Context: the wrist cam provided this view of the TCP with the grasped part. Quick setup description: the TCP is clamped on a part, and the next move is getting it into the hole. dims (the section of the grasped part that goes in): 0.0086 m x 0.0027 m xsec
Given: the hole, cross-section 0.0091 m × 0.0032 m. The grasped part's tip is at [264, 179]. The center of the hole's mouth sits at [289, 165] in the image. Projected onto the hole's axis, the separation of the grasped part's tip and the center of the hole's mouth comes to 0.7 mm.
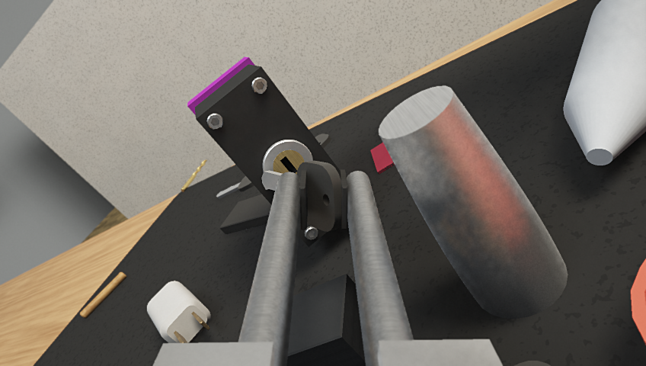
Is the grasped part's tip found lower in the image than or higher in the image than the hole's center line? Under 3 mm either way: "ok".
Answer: Lower

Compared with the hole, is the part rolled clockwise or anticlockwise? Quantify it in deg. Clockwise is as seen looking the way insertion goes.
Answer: Clockwise, 35°

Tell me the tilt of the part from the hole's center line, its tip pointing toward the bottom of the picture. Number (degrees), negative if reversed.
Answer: +6

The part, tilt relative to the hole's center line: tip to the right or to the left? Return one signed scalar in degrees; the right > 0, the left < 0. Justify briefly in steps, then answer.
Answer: Tip at [264, 179]
50 mm back along its center line: [328, 198]
If it were straight, that would be at [288, 220]
The difference has a component of 41.8 px to the right
At about 2.85 px/mm, that's 41.8 / 2.85 = 14.7 mm
Its rear end leans asin(14.7 / 50) = 17° that way, so its tip points to the left
Answer: -17

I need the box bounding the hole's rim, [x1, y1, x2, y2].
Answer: [280, 156, 297, 175]

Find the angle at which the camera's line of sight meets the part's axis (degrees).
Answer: 27°

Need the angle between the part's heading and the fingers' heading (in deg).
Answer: 36°

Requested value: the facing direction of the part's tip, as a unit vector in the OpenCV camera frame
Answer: [-0.55, -0.13, 0.82]

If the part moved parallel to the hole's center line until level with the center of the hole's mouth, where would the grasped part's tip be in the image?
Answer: [264, 179]
